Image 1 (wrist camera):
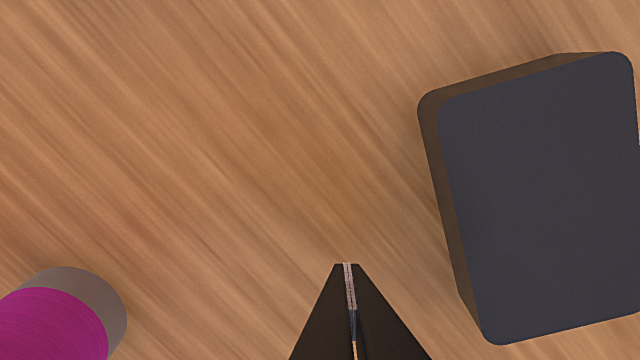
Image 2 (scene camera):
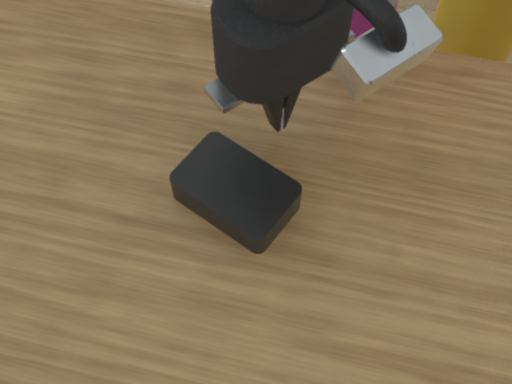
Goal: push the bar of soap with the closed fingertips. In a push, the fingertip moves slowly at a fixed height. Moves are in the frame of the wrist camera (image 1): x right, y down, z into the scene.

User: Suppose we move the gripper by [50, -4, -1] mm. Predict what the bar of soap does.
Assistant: It slides, and turns counterclockwise by about 20° (seen from above).

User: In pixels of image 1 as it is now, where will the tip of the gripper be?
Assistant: [493, 265]
